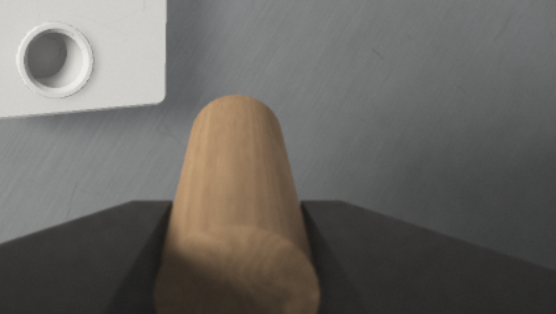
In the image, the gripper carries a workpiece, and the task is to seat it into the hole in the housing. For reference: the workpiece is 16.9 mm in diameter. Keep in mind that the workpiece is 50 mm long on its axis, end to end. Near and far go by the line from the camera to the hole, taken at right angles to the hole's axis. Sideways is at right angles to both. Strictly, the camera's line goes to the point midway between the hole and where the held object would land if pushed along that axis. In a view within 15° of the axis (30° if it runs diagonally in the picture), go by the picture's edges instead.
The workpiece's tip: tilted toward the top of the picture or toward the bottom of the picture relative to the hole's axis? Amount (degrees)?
up, 18°

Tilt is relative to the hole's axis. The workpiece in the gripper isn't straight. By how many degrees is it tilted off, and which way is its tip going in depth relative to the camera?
30°, tip away from the camera

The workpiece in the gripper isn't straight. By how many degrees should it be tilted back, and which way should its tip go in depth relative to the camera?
30°, tip toward the camera
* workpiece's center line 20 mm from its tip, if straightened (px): (307, 174)
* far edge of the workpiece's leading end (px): (271, 165)

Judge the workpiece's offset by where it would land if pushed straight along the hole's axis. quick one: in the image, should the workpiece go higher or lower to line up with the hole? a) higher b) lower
b

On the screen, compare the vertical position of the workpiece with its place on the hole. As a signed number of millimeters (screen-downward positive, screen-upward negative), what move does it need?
+3.1 mm
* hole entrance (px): (57, 61)
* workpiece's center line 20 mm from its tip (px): (236, 182)
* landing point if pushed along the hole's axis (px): (69, 56)
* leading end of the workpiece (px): (236, 139)
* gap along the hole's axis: 94.0 mm

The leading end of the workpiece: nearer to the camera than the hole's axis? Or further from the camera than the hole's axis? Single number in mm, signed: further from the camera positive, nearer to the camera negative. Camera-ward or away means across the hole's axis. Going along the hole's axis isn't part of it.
2.5
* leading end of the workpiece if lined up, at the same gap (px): (219, 149)
